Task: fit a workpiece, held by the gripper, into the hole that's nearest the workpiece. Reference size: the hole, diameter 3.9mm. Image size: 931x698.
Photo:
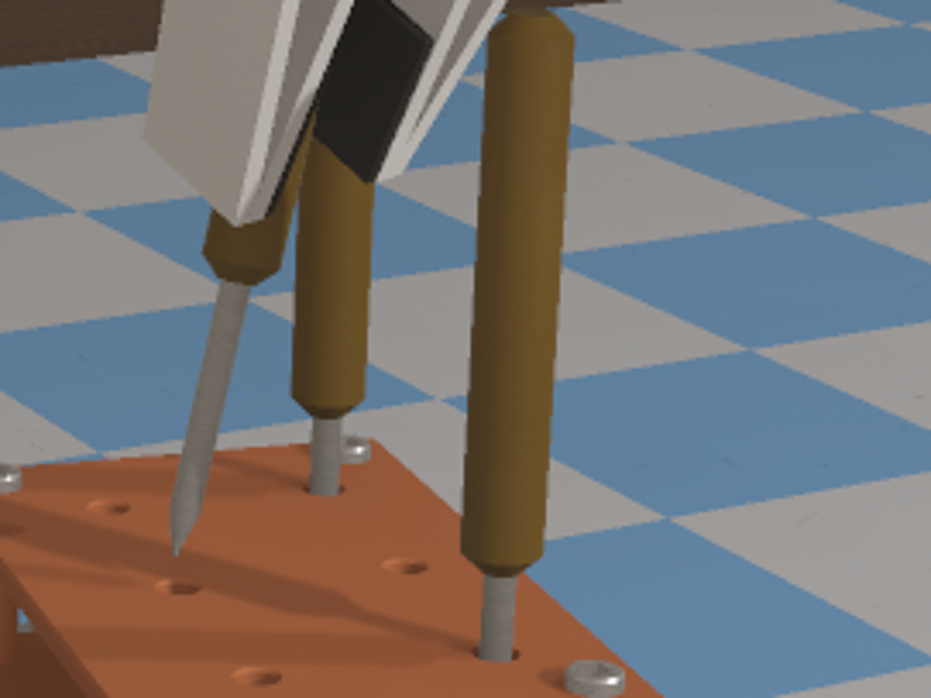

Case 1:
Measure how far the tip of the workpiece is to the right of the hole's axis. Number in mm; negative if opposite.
-0.5

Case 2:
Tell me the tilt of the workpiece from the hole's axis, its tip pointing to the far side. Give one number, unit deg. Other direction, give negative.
-11.1

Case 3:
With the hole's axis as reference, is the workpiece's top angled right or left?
right

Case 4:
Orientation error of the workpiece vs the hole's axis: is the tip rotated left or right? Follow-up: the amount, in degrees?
left, 11.1°

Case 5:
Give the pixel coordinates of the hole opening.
(178, 586)

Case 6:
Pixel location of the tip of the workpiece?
(174, 556)

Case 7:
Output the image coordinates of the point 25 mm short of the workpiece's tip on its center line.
(231, 304)

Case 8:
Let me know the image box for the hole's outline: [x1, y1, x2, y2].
[158, 579, 198, 594]

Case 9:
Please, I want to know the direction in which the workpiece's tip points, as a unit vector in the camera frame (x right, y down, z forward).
[-0.21, 0.96, 0.16]

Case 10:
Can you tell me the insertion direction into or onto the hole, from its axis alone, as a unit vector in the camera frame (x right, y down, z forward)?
[-0.01, 0.94, 0.34]

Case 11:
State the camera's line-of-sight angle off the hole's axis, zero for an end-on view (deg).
69.0°

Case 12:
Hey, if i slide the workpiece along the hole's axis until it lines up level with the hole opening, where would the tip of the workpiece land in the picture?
(173, 586)

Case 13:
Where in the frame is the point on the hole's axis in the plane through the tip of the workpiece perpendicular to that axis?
(179, 556)
